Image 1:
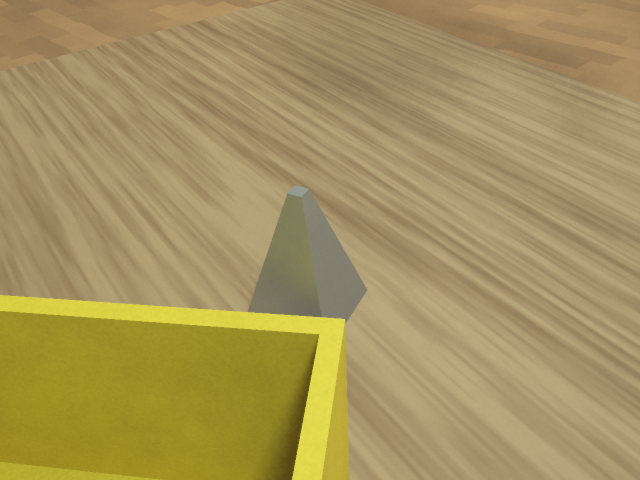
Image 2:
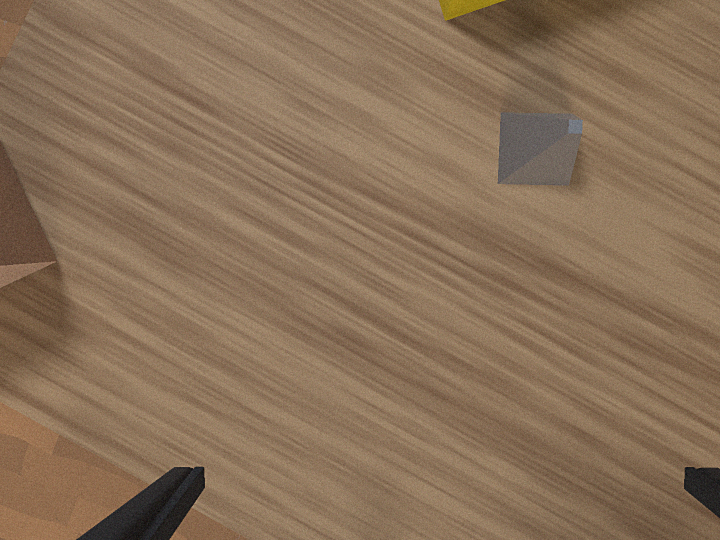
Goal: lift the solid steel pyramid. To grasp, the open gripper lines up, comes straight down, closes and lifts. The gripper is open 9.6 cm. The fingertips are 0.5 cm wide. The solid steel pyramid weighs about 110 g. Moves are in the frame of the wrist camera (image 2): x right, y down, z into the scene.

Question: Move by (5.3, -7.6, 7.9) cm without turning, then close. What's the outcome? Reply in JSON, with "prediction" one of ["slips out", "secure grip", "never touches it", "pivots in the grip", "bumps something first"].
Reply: {"prediction": "never touches it"}
